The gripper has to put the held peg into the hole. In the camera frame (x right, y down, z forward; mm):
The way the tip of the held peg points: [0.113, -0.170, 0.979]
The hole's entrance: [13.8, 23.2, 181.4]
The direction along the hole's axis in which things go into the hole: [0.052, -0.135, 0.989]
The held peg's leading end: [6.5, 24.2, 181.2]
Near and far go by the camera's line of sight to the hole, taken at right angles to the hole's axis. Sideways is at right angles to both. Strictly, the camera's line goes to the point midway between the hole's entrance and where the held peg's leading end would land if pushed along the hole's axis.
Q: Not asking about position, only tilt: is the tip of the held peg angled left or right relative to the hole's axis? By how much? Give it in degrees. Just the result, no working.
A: right, 3.6°
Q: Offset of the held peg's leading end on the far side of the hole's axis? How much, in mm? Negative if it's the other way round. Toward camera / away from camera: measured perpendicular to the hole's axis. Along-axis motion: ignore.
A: 0.9
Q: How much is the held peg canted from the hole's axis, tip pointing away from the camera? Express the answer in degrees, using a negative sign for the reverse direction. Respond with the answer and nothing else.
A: -2.0
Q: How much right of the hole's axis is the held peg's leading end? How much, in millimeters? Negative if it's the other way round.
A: -7.3
